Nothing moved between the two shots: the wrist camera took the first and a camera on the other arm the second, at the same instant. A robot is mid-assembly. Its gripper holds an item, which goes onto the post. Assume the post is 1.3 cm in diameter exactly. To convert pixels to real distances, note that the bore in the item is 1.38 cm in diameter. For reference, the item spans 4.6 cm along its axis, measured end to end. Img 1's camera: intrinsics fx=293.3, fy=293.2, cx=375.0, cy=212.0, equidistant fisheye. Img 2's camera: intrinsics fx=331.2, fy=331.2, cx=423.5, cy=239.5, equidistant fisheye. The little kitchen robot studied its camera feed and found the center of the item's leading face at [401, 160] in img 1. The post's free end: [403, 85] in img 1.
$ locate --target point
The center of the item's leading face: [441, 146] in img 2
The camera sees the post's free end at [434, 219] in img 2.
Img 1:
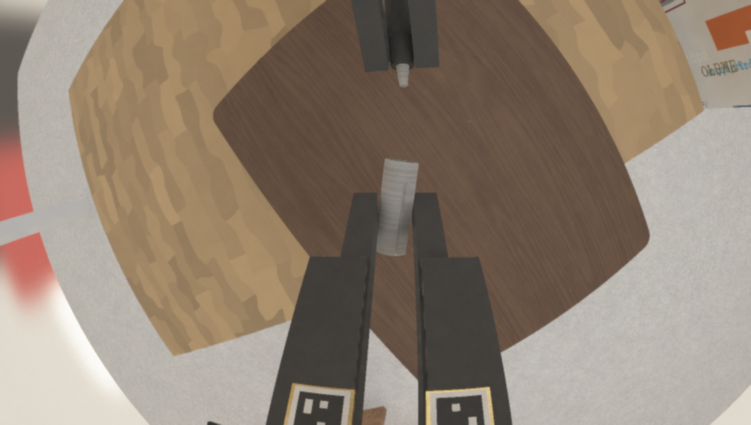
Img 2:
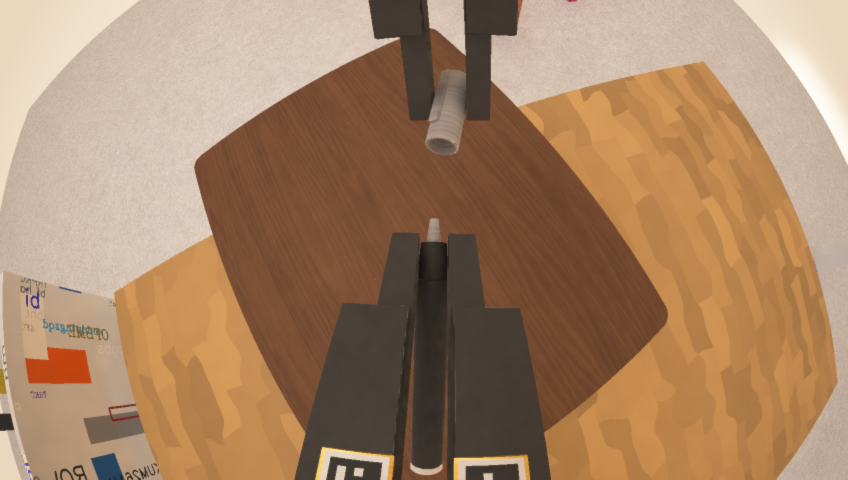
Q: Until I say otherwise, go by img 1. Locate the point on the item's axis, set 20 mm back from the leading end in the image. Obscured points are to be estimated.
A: [396, 200]

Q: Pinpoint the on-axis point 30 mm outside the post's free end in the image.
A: [406, 145]

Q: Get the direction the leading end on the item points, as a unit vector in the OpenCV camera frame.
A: [0.12, -0.96, -0.24]

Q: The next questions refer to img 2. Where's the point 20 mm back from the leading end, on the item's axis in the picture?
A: [448, 115]

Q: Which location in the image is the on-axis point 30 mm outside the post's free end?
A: [435, 157]

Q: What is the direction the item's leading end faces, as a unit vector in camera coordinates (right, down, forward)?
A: [-0.21, 0.94, -0.26]

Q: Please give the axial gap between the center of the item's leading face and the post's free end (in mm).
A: 37

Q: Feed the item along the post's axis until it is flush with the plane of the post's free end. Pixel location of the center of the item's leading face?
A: [440, 220]

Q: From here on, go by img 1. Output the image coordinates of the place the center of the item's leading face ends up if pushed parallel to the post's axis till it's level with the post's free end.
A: [398, 88]

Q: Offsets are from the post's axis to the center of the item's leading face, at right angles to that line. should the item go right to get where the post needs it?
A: yes

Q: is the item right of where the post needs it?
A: no

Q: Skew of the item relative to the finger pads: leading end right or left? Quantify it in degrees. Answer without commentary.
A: 8° right

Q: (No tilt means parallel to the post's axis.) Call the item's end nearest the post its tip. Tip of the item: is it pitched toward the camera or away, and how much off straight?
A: Toward, 9°

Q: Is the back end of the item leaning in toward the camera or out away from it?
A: away

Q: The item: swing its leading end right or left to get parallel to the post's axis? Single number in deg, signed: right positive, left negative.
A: -9

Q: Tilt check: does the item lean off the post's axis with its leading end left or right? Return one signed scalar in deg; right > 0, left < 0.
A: 9
